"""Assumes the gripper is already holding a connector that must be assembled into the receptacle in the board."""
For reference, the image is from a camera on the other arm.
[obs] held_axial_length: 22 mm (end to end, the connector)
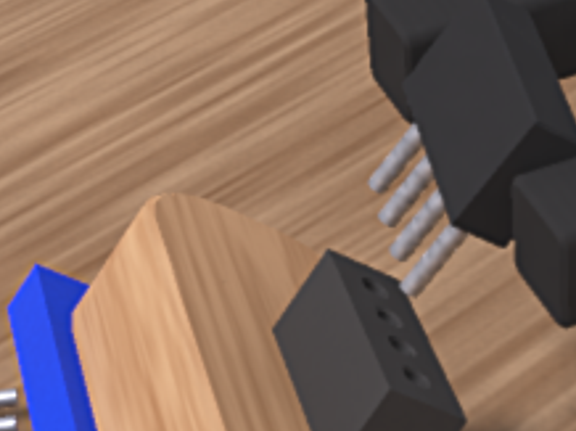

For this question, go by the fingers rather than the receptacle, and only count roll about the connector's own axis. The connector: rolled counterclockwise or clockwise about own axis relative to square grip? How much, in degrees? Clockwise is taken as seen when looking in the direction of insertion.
9.2 degrees clockwise
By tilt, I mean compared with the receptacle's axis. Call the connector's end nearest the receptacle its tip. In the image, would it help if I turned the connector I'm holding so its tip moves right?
Yes
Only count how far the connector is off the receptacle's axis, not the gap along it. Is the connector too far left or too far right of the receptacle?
left
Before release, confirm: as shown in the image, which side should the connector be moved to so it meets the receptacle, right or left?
Right
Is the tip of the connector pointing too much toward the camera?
No
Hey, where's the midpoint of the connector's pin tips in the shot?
(392, 237)
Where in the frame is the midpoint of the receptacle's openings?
(395, 331)
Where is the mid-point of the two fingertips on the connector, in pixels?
(457, 150)
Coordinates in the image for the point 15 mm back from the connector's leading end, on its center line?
(487, 120)
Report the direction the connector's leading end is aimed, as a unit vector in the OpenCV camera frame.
[-0.59, 0.72, 0.38]
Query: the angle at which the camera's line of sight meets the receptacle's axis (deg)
69.5
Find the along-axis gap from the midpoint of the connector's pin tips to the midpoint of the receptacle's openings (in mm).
7.2
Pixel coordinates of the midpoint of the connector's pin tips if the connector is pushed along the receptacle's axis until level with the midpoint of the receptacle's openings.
(350, 297)
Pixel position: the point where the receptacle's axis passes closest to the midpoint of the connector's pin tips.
(437, 271)
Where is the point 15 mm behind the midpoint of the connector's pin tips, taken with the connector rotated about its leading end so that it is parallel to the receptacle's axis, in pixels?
(482, 108)
